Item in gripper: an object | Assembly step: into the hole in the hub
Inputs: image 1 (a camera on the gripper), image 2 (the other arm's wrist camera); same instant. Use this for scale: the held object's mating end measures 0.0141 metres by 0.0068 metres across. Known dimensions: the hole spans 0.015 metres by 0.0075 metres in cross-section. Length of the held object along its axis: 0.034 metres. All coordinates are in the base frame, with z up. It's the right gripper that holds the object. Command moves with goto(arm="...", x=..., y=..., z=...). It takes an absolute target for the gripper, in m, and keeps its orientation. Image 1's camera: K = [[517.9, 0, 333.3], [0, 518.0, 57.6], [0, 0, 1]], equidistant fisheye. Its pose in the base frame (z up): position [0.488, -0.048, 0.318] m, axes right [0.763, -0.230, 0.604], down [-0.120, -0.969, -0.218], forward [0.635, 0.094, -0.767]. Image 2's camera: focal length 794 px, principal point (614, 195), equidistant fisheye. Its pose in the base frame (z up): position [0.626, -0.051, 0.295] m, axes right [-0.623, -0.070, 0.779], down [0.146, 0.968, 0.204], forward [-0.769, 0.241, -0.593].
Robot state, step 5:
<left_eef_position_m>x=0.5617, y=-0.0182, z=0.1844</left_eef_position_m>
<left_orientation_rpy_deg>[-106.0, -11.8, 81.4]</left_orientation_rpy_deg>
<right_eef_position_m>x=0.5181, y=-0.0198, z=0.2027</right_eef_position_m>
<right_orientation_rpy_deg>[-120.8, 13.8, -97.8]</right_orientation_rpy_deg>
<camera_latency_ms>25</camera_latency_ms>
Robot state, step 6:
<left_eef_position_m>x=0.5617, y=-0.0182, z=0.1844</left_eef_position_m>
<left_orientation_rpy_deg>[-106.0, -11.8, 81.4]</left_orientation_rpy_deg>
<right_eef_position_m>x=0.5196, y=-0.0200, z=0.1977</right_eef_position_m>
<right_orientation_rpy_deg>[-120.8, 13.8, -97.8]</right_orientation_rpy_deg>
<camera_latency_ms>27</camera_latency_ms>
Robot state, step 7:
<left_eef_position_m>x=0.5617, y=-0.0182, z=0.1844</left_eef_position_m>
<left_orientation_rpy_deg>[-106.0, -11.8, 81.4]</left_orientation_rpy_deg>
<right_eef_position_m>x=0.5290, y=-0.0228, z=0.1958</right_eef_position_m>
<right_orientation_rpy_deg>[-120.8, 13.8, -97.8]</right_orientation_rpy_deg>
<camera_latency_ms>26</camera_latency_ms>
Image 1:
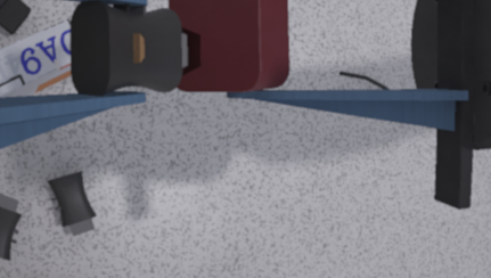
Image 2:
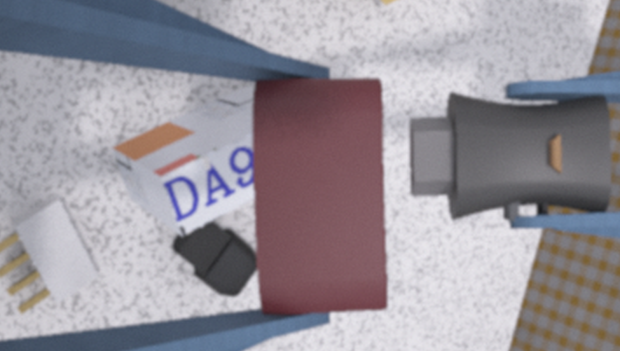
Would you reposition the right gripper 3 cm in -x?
goto(arm="right", x=0.4990, y=-0.0228, z=0.1958)
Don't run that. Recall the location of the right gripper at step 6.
x=0.5196, y=-0.0200, z=0.1977
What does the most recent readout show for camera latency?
26 ms
